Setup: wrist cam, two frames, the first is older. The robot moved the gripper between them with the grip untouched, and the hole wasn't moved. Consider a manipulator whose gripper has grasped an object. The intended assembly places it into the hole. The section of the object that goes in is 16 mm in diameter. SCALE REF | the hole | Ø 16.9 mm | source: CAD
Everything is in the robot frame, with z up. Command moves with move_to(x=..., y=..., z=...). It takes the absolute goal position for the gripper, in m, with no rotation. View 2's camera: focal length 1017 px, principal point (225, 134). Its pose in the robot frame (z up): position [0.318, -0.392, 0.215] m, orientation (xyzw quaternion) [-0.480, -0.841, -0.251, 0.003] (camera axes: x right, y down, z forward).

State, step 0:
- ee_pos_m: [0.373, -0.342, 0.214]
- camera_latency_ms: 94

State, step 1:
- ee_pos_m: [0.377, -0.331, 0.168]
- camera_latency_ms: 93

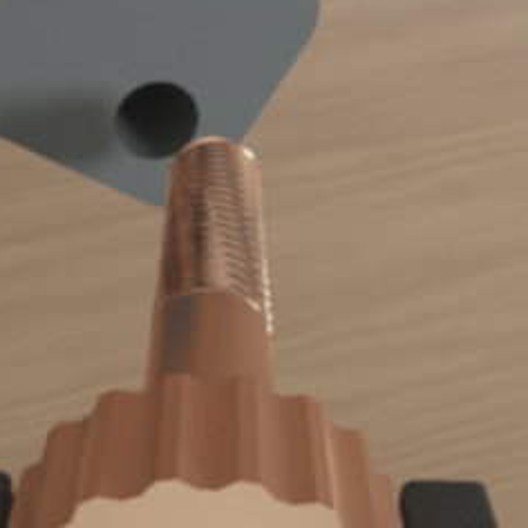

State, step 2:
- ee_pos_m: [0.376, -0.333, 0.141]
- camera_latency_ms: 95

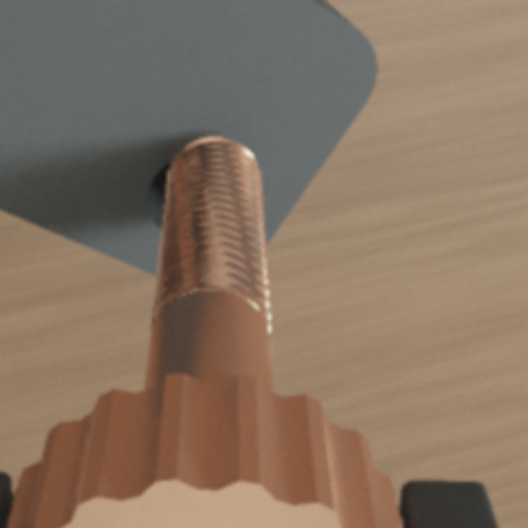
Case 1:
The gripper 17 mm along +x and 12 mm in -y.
move_to(x=0.393, y=-0.345, z=0.141)

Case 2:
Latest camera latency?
95 ms
